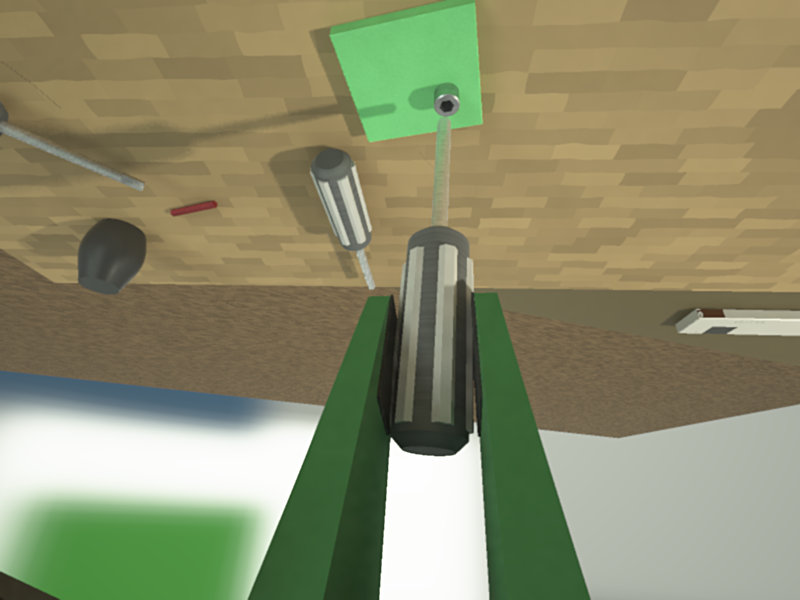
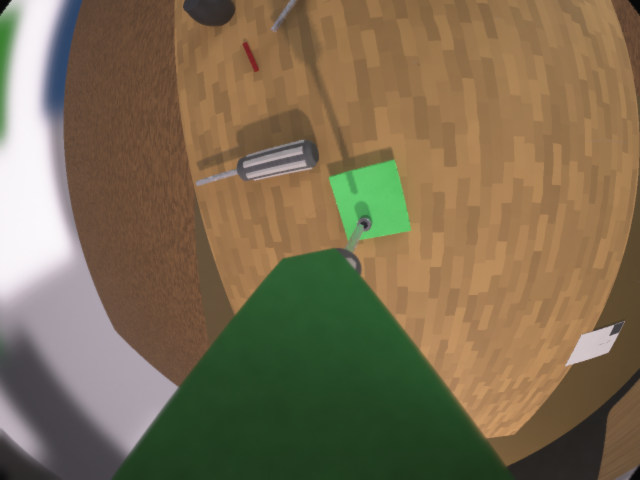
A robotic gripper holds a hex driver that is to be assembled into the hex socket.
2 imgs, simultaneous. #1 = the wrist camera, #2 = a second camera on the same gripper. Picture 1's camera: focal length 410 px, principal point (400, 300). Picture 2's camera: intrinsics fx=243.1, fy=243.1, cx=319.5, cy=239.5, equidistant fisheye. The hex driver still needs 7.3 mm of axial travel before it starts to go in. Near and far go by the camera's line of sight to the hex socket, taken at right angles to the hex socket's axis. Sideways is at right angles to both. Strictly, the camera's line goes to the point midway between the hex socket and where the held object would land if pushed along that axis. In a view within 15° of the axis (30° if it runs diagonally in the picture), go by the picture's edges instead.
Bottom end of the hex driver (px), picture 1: (444, 122)
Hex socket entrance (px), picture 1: (446, 106)
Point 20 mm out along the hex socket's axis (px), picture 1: (447, 142)
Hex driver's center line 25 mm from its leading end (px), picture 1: (442, 167)
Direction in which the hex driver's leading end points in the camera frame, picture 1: [0.08, -0.87, 0.49]
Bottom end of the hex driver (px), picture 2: (360, 227)
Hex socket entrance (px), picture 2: (364, 225)
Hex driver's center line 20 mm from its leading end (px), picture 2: (355, 237)
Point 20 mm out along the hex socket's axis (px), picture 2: (358, 235)
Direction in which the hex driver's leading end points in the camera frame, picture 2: [0.30, -0.35, 0.89]
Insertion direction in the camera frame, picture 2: [0.32, -0.39, 0.86]
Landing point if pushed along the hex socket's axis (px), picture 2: (362, 223)
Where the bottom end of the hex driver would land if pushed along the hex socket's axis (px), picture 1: (444, 109)
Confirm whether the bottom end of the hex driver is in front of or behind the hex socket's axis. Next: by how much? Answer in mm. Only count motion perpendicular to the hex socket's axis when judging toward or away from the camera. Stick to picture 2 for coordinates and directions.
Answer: 0.2 mm in front
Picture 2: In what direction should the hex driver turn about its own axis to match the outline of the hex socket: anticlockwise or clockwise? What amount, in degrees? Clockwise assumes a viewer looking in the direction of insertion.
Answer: 5.6° anticlockwise
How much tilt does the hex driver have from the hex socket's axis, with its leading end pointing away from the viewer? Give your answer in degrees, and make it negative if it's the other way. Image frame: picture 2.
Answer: 3.0
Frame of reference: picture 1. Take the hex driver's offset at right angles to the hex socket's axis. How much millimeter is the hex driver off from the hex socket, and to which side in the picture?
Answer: 1.1 mm to the left
